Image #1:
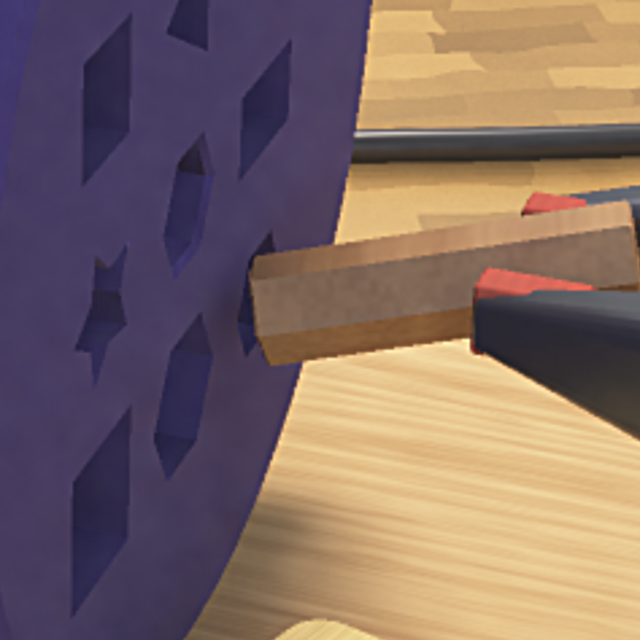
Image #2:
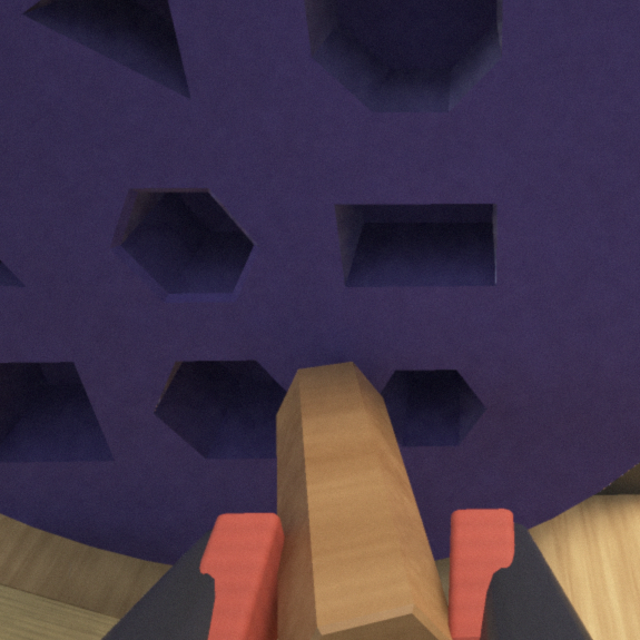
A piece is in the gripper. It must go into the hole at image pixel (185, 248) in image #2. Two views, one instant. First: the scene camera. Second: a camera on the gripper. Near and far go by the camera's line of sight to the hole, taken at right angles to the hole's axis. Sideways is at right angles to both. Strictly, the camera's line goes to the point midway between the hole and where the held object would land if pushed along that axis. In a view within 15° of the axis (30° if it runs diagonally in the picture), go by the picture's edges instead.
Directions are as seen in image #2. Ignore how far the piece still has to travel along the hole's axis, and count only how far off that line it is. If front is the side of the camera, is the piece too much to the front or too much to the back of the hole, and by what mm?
Too much to the back, 14 mm.
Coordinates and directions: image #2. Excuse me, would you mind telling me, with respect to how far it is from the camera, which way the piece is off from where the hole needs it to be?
Too far from the camera
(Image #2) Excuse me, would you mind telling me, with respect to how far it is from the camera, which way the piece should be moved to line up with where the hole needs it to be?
Nearer the camera
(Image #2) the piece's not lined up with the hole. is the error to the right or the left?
to the right
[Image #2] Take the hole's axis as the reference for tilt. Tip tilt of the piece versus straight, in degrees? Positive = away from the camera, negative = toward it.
+18.9°
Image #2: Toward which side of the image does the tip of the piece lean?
Left
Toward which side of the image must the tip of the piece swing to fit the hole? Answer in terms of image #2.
Right
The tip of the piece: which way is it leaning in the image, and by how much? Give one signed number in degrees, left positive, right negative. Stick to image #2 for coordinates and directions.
6.9°
